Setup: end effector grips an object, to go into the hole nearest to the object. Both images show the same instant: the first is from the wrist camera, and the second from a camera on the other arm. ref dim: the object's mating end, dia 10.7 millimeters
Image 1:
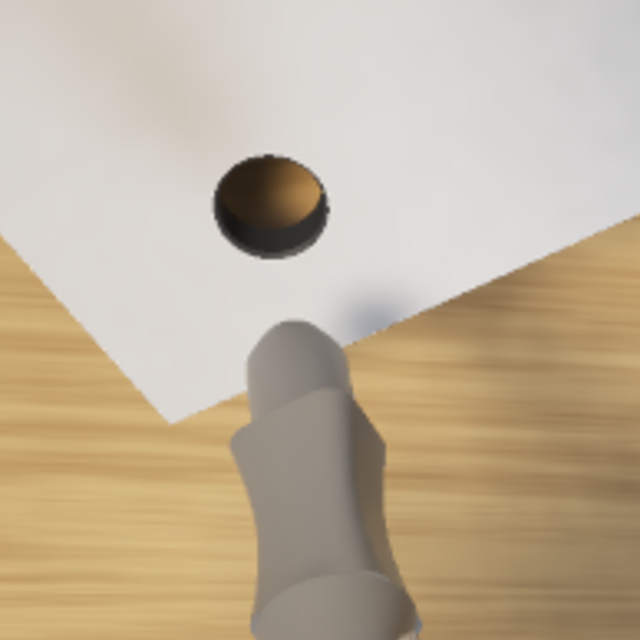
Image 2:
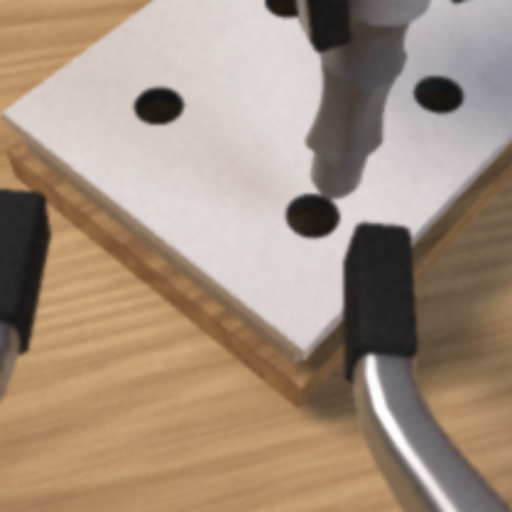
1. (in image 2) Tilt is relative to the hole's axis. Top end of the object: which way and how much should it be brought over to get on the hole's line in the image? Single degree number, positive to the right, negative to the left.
-3°
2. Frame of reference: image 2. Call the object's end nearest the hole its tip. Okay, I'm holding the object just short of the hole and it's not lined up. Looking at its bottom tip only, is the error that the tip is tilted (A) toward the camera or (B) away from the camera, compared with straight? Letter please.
A
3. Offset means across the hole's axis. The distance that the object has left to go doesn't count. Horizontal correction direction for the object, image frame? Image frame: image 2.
left
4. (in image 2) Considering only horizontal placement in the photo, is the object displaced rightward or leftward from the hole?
It's displaced rightward.
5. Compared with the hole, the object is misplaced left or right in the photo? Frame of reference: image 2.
Right
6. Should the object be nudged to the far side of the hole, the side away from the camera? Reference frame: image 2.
Yes
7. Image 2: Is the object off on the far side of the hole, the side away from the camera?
No
